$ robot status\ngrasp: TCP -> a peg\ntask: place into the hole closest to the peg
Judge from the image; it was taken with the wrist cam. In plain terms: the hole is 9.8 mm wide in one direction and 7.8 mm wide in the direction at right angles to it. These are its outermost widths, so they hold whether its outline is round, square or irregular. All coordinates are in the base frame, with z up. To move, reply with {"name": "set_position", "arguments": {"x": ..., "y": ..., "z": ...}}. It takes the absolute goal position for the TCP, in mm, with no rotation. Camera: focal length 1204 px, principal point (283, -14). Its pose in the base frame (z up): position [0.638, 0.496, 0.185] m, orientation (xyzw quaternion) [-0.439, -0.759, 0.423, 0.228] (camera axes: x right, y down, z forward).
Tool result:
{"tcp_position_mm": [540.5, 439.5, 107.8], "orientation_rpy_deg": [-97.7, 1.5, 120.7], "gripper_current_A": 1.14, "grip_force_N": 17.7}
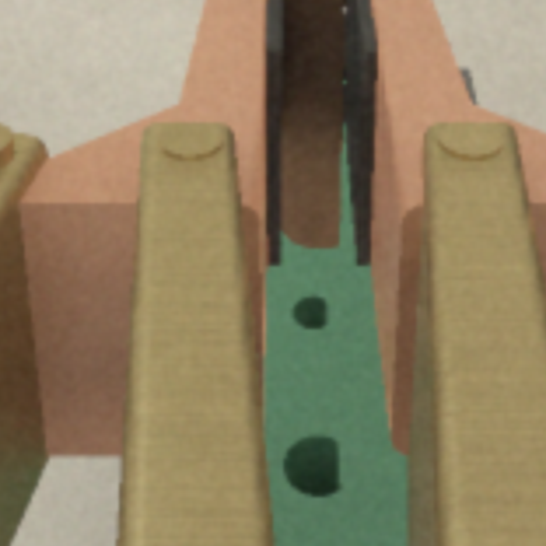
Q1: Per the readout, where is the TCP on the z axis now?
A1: 107.8 mm
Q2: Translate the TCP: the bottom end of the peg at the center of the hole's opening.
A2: {"name": "set_position", "arguments": {"x": 542.6, "y": 440.0, "z": 64.6}}
